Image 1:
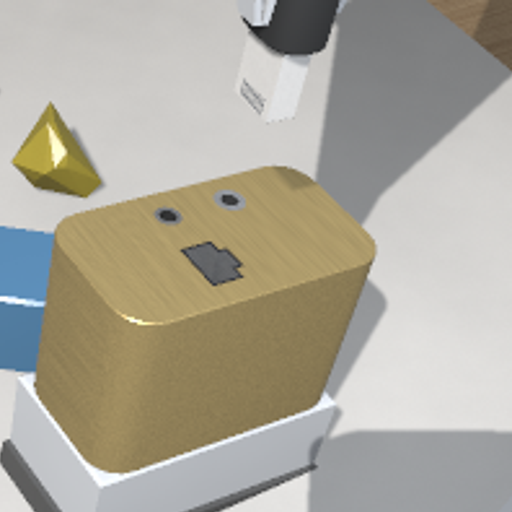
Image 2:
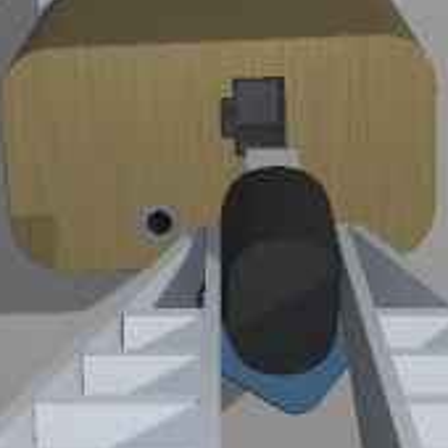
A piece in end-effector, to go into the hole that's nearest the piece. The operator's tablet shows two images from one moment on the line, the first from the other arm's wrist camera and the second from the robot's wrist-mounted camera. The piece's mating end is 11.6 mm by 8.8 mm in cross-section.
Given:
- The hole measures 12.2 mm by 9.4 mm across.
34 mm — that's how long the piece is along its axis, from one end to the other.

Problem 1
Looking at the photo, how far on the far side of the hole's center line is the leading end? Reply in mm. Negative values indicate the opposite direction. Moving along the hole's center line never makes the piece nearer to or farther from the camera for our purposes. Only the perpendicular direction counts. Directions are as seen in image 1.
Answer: -2.6
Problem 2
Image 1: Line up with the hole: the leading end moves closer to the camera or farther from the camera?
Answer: Farther
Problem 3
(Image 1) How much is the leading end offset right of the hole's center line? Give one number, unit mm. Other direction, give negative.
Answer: 2.0
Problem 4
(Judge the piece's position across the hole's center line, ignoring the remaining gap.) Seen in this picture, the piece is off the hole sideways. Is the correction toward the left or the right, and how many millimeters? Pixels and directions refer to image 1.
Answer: Toward the left, 2.0 mm
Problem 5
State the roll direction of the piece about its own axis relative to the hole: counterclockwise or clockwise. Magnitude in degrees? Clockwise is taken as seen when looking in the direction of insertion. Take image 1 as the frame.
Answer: 2° clockwise
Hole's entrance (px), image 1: (211, 263)
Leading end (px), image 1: (263, 104)
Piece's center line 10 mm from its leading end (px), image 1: (276, 56)
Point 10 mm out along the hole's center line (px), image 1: (221, 225)
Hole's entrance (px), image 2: (259, 116)
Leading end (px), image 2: (270, 189)
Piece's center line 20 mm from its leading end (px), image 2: (277, 253)
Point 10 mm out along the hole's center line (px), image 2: (261, 136)
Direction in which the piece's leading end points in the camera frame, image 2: [0.00, -0.28, 0.96]
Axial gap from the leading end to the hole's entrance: 40.5 mm
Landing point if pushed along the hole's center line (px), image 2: (261, 97)
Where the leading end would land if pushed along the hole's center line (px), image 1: (218, 272)
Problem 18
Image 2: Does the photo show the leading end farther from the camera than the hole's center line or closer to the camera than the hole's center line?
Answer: Closer
